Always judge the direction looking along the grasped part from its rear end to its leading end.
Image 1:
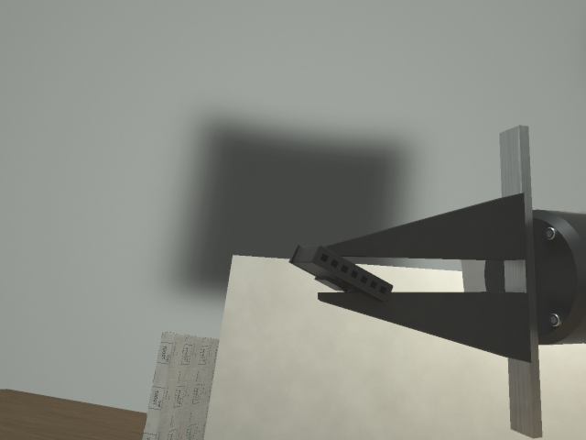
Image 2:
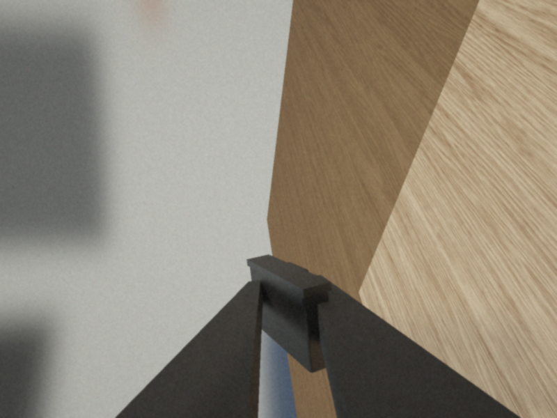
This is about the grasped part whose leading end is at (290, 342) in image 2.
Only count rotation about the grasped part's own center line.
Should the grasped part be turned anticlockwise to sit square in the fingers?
No
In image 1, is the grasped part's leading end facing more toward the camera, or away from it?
Toward
